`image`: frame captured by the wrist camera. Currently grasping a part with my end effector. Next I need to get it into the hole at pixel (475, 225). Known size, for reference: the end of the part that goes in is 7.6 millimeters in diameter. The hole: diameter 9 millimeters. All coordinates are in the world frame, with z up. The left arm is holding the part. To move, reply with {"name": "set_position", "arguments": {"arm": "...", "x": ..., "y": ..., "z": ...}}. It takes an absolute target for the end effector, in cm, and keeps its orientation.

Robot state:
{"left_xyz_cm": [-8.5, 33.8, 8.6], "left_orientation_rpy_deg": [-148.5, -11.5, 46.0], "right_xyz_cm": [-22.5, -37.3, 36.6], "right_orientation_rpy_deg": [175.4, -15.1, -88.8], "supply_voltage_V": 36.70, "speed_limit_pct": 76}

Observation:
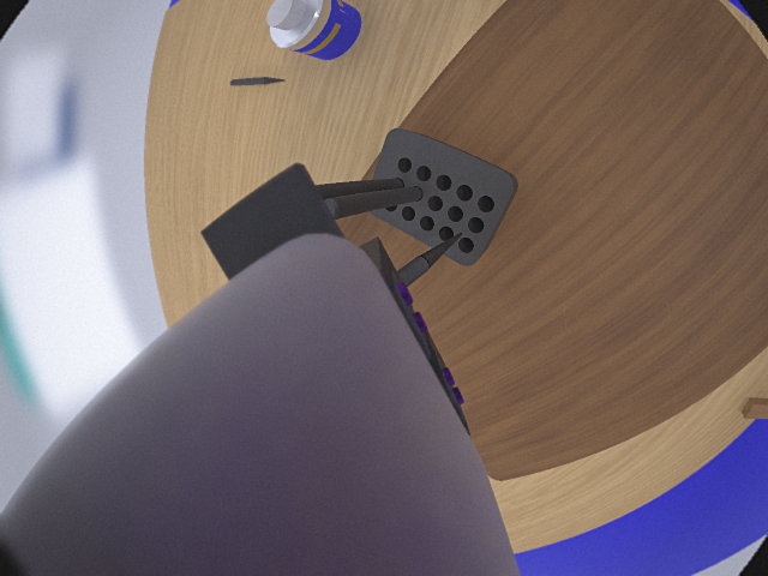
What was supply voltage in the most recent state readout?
36.70 V

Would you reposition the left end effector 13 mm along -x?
{"name": "set_position", "arguments": {"arm": "left", "x": -9.8, "y": 33.8, "z": 8.6}}
